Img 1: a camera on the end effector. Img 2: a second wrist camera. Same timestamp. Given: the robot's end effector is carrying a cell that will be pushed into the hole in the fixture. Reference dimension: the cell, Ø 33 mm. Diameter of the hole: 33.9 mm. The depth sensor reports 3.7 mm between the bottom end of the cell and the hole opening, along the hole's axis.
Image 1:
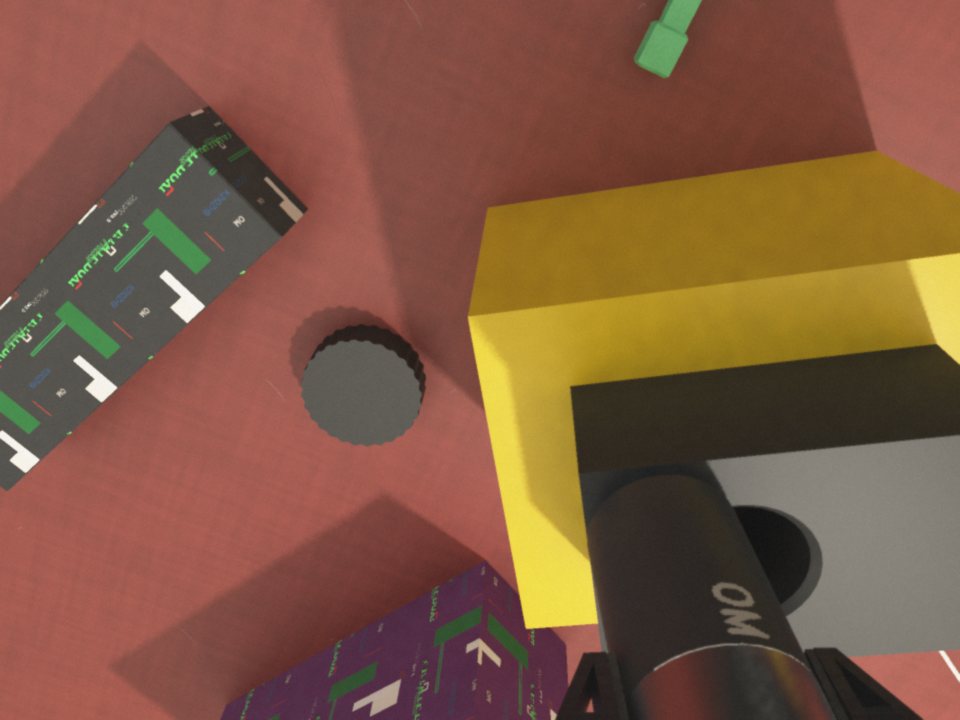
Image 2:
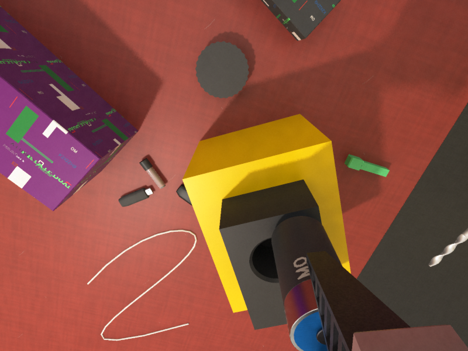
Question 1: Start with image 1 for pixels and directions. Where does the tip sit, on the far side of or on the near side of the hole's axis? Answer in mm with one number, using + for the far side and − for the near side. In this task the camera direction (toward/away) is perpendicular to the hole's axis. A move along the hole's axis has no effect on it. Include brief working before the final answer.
Image 1: tip at (661, 535), hole at (737, 571)
Image 2: tip at (298, 237), hole at (278, 260)
Let g be the gap along the axis, d the offset away from image 1's camera, and s the offset to the right in image 1
s ≈ -13.9 mm
In image 1 it looks -11.1 mm out along the axis: 0.69 g + 0.72 d + 0.04 s = -11.1
In image 2 it looks 14.7 mm across the axis (right is positive): -0.97 d + 0.22 s = 14.7
Solving: g = 3.8 mm, d = -18.3 mm
=> -18.3
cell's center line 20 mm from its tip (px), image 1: (683, 601)
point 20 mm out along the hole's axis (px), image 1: (760, 638)
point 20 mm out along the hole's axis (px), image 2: (283, 283)
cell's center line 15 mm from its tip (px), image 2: (304, 255)
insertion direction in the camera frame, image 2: [0.01, -0.39, 0.92]
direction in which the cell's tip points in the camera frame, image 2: [-0.01, -0.45, 0.90]
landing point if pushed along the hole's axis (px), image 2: (297, 234)
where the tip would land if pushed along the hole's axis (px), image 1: (658, 524)
